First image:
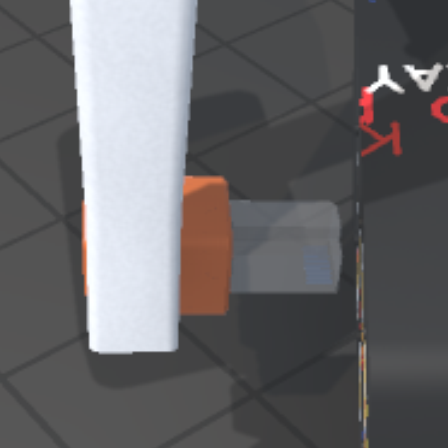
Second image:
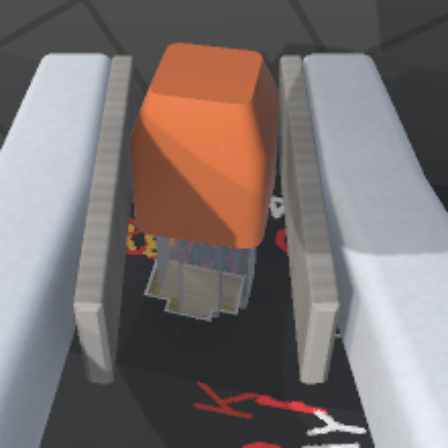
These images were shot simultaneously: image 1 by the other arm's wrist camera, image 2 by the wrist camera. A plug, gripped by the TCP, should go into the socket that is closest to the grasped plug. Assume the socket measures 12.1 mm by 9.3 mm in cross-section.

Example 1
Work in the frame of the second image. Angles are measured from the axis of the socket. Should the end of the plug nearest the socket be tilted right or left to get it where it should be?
left

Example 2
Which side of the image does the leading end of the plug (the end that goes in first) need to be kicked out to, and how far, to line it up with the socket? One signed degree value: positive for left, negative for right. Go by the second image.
7°

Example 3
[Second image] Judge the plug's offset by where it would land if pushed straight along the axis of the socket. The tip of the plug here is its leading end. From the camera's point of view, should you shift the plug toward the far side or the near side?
The far side

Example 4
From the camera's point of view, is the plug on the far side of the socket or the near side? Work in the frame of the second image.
The near side

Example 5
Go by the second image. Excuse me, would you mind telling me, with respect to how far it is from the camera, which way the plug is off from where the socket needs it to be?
Too near the camera

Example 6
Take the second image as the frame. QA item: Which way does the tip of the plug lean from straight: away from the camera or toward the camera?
The tip leans 6° away from the camera.

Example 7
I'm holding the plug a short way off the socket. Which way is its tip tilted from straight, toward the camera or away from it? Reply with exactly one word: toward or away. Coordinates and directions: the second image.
away

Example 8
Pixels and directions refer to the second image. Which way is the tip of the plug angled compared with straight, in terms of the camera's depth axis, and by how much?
Away from the camera, 6°

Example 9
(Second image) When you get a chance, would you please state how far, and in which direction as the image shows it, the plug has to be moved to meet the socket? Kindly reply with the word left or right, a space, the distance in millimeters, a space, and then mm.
left 1.5 mm

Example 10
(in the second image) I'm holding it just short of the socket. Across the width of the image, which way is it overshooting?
To the right.

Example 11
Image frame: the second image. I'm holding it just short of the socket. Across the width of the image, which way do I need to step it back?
To the left.
